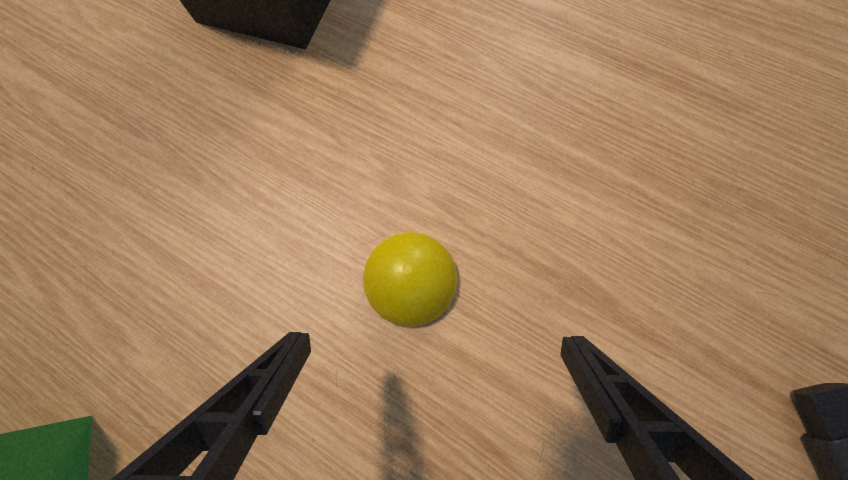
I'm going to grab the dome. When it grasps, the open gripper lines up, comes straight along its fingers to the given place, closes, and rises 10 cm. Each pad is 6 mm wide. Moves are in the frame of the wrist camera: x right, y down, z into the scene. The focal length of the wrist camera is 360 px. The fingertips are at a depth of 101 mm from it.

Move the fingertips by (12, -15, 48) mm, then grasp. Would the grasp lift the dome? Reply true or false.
false
